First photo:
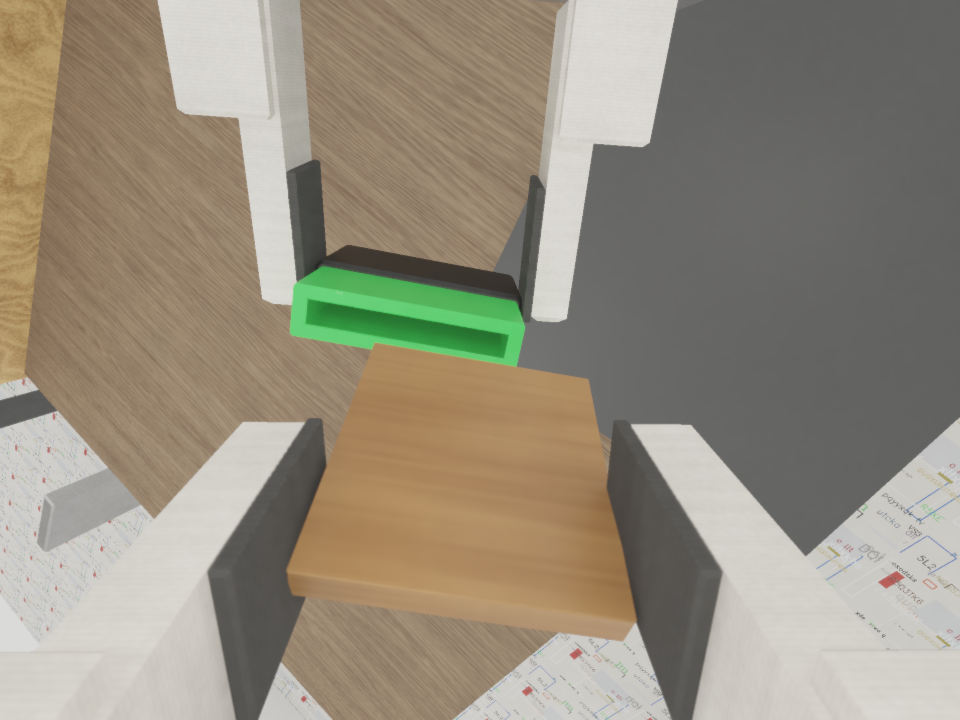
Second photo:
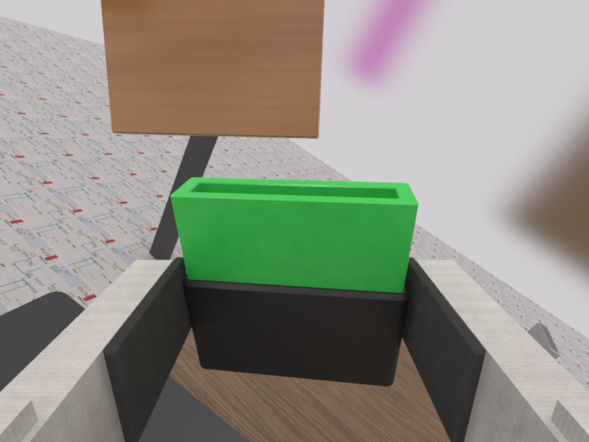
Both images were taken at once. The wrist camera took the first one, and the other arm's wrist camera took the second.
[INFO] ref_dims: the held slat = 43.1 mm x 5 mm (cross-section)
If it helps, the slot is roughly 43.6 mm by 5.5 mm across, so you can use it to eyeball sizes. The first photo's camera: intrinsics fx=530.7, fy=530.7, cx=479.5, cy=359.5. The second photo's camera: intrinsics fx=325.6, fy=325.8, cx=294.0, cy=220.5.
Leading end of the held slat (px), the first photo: (480, 370)
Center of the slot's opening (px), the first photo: (407, 329)
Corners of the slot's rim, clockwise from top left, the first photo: (307, 299), (509, 335), (503, 358), (305, 324)
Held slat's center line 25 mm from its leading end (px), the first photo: (473, 460)
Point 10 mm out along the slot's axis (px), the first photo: (402, 343)
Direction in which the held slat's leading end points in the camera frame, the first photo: [0.05, -0.57, 0.82]
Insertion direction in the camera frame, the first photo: [-0.02, -0.33, 0.94]
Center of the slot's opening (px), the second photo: (292, 189)
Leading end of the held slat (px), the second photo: (215, 135)
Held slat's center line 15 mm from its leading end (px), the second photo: (214, 58)
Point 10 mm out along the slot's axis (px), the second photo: (291, 142)
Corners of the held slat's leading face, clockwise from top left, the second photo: (112, 132), (317, 137), (318, 138), (126, 134)
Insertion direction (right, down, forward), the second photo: [0.02, 0.89, 0.46]
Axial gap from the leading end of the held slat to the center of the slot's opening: 11 mm
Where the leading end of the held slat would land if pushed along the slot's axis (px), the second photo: (221, 183)
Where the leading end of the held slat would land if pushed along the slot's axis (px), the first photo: (479, 353)

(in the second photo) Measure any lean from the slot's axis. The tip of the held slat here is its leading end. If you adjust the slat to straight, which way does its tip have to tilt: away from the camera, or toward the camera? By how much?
Away from the camera, 15 degrees

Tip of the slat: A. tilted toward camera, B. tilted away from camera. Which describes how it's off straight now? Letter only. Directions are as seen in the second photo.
A

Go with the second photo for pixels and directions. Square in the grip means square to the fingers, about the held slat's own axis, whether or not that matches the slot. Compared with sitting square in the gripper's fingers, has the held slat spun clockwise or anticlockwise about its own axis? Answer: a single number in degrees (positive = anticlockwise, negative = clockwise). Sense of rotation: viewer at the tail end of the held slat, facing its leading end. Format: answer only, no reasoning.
-9

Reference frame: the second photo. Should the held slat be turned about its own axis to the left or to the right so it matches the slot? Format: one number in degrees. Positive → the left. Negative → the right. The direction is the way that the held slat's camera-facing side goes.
1

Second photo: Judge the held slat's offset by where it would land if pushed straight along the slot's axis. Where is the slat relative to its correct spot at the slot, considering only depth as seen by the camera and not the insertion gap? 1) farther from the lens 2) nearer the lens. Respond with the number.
1

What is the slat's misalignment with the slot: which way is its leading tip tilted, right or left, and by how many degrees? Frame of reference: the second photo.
Left, 5 degrees

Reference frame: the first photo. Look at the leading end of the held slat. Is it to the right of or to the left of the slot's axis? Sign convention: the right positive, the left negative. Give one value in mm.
16

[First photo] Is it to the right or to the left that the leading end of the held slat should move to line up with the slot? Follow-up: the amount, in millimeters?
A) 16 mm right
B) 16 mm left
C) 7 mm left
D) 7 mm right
B
